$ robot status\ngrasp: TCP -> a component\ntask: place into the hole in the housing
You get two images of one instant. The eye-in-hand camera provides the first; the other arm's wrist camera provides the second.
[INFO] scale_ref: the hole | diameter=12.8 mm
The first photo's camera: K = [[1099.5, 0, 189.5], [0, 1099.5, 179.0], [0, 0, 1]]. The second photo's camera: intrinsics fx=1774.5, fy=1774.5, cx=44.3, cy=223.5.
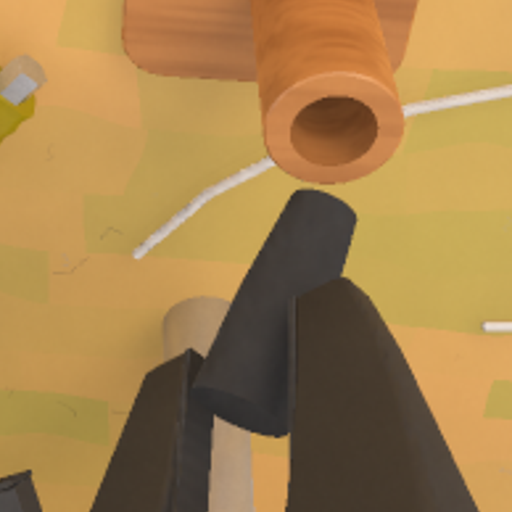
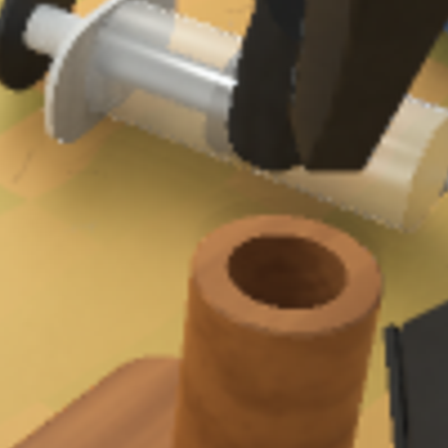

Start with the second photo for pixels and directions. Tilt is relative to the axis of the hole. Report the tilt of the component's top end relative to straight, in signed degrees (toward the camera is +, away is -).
+31.5°
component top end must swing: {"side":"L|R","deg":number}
{"side":"L","deg":8.2}
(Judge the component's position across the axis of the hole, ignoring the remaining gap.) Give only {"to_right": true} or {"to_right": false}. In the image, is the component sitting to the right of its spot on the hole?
{"to_right": false}
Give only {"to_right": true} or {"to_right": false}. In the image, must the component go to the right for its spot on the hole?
{"to_right": true}
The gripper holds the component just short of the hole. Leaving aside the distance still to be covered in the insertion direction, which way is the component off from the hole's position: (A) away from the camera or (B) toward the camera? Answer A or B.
B
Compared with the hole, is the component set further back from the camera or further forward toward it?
Further forward
